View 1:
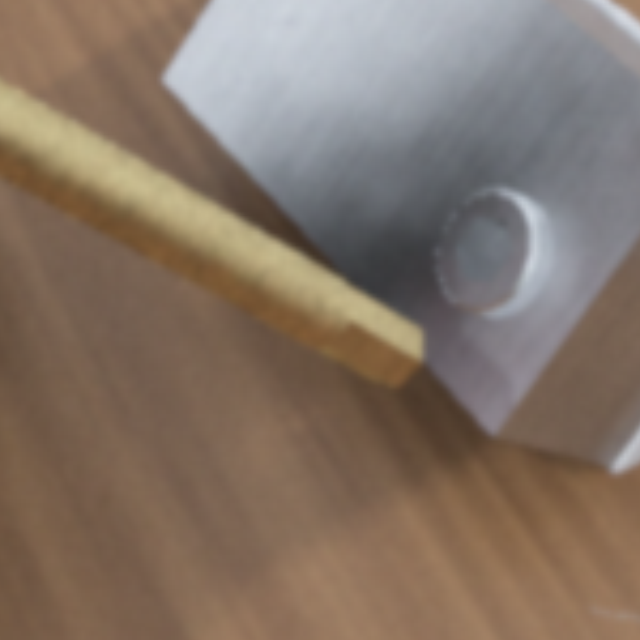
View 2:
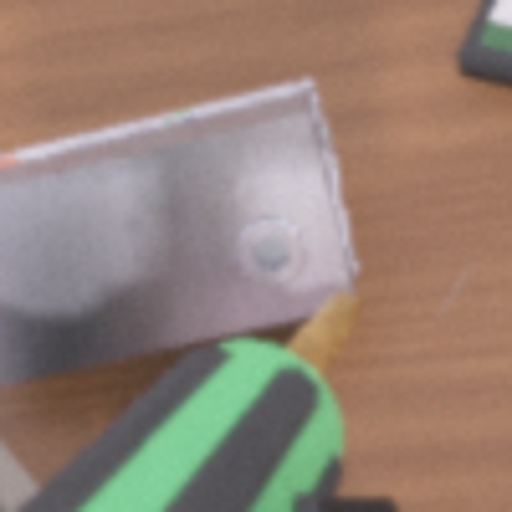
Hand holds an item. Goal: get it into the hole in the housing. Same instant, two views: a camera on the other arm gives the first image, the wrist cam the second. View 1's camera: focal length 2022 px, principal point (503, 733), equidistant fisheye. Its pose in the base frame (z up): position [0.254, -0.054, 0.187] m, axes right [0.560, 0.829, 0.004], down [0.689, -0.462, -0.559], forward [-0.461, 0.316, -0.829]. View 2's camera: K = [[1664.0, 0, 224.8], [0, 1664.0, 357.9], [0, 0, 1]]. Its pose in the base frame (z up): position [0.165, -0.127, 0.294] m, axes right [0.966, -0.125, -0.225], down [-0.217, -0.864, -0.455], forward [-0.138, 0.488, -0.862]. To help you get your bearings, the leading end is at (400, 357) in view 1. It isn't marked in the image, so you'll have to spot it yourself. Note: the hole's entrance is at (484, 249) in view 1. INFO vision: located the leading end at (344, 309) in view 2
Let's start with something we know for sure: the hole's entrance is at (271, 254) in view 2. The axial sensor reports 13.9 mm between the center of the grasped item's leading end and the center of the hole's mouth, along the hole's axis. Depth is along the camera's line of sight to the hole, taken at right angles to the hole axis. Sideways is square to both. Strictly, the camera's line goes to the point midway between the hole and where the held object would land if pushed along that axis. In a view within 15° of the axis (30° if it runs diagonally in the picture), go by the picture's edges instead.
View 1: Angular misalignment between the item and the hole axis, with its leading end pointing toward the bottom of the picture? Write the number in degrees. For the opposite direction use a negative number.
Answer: 11

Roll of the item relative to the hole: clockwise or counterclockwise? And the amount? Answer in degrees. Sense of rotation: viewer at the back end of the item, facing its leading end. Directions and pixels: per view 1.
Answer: Clockwise, 4°

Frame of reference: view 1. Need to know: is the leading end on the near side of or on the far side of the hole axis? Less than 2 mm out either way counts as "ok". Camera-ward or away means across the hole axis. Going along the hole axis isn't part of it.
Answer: Near side

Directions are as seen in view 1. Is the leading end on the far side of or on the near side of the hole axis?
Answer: Near side
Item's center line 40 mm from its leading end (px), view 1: (58, 161)
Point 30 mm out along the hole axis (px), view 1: (255, 172)
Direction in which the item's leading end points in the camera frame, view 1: [0.58, 0.23, 0.78]
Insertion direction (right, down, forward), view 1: [0.61, 0.03, 0.79]
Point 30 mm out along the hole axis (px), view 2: (264, 309)
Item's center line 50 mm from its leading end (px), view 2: (290, 379)
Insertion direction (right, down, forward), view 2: [0.06, -0.34, 0.94]
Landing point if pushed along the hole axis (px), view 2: (343, 283)
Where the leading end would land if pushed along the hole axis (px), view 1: (500, 384)
